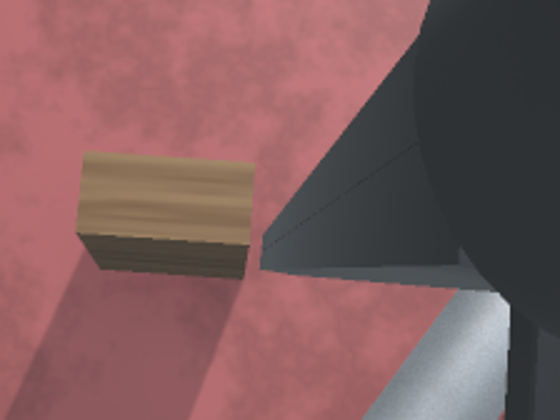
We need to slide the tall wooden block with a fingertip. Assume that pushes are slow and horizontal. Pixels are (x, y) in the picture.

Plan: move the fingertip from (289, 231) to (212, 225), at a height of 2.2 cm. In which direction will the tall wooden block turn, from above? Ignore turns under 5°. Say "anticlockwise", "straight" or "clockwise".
straight
